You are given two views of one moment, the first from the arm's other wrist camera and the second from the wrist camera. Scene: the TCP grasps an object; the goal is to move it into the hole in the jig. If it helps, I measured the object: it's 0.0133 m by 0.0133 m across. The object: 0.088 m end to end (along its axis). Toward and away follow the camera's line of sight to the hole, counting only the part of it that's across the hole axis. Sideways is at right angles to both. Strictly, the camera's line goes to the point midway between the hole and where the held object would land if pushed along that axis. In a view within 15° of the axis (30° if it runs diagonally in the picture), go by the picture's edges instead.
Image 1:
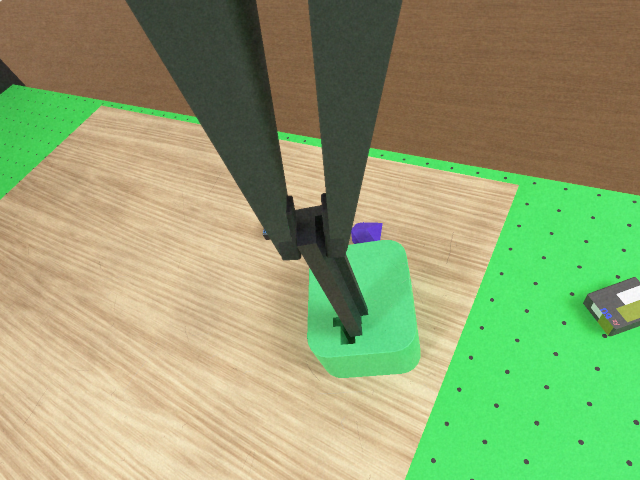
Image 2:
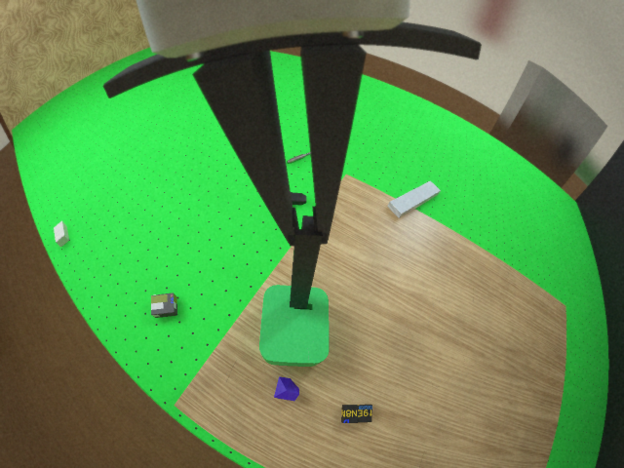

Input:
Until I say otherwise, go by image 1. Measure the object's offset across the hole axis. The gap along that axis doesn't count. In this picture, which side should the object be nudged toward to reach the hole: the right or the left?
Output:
It should be nudged toward the left.
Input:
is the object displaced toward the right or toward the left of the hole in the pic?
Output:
toward the right
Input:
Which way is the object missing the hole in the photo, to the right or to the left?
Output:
It's missing it to the right.
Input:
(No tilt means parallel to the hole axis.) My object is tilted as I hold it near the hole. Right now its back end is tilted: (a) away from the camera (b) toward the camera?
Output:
b
